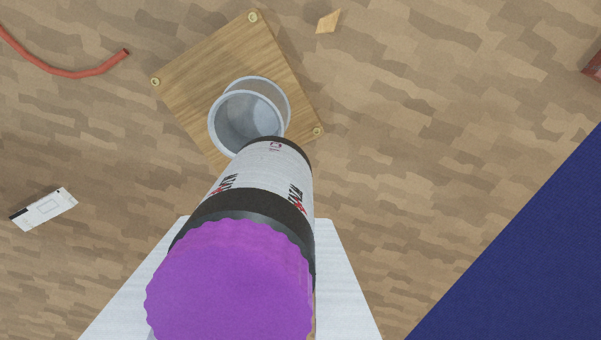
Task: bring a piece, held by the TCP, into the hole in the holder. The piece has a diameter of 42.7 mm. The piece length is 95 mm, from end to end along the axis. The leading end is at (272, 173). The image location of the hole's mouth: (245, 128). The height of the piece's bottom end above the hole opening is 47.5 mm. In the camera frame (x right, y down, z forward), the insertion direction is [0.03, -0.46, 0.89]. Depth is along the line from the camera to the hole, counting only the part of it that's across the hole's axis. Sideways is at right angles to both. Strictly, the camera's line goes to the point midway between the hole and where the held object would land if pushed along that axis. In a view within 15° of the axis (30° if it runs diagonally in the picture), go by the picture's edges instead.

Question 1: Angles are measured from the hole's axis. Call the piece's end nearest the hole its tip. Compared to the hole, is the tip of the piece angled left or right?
Right.
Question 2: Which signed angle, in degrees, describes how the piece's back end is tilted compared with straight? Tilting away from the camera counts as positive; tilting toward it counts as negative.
-6°
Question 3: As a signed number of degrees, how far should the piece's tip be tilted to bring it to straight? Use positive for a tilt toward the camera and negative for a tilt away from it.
+6°
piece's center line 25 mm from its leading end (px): (266, 192)
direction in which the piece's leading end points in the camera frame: [0.02, -0.35, 0.94]
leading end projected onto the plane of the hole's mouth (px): (280, 140)
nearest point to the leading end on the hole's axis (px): (228, 158)
